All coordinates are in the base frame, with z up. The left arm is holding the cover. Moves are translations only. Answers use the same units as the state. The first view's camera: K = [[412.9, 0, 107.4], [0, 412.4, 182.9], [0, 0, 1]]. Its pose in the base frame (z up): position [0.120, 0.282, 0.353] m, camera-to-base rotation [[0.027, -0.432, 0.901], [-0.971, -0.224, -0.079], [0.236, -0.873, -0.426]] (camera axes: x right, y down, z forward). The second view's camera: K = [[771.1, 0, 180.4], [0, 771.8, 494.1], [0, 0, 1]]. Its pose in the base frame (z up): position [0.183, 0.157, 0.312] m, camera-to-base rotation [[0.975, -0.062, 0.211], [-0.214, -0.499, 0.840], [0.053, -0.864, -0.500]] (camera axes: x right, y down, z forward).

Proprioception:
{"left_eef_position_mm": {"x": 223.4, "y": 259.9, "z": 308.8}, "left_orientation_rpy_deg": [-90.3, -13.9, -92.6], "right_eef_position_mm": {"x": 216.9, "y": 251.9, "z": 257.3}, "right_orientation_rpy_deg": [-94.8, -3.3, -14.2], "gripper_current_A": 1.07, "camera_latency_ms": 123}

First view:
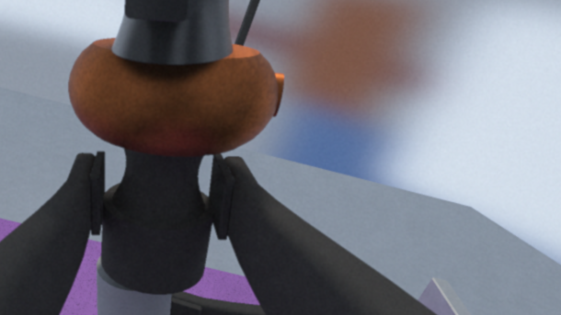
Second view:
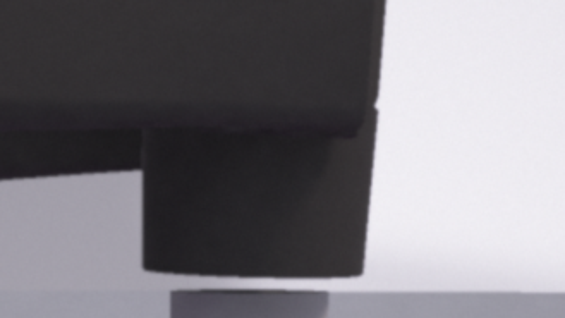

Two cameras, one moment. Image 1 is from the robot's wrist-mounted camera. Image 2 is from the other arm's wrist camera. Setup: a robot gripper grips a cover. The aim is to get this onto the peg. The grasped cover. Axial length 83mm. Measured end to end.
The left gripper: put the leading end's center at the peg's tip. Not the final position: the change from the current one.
{"x": 1.2, "y": 4.0, "z": -3.6}

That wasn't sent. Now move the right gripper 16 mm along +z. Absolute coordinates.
{"x": 216.9, "y": 251.9, "z": 273.3}
